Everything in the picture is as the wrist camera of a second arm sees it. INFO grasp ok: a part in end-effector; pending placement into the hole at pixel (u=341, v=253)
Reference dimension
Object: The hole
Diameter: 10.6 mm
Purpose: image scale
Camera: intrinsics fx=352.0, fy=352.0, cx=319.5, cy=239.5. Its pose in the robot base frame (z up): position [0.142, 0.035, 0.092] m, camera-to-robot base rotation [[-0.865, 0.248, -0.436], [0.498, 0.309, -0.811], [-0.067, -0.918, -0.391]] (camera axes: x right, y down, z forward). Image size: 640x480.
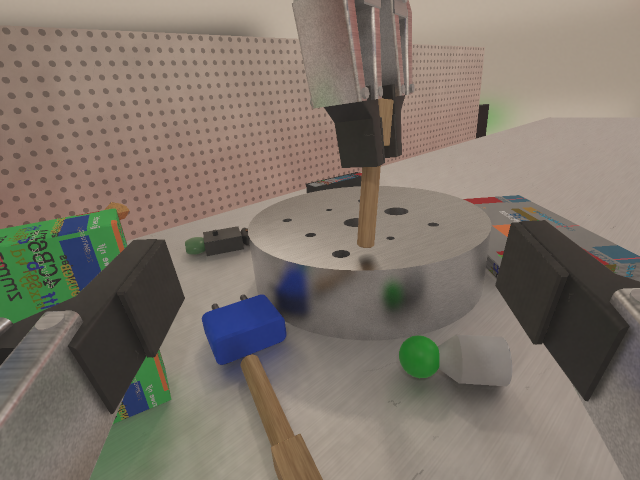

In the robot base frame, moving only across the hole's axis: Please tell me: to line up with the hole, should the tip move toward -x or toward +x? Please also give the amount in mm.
+x, 11.4 mm
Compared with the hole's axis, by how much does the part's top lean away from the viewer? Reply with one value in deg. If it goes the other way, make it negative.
+8
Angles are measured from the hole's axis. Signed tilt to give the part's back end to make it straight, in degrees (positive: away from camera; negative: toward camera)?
-8°
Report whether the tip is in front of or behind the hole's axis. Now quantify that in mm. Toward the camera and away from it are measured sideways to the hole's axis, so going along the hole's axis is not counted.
In front, 0.5 mm
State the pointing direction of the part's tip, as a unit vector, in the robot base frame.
[0.16, 0.06, -0.99]
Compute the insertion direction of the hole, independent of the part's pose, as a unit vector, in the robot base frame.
[0.00, 0.00, -1.00]
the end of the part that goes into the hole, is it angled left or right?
left
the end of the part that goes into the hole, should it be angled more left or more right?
right
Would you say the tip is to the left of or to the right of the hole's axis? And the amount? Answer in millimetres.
Right, 14.1 mm
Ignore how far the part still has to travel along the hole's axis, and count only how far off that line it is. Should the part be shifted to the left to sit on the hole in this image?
Yes
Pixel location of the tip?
x=365, y=246
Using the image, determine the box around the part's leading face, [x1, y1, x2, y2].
[358, 244, 372, 248]
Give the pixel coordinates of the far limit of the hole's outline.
x=341, y=250
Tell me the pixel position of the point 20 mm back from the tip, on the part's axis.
x=368, y=211
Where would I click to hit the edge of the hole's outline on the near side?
x=340, y=257
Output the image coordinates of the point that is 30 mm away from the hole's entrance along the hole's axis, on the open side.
x=338, y=204
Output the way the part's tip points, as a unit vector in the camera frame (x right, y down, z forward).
[-0.04, 0.96, 0.27]
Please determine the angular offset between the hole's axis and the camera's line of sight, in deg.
65 deg
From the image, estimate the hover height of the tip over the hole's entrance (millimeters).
4.7 mm
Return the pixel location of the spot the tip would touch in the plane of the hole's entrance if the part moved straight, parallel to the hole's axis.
x=365, y=253
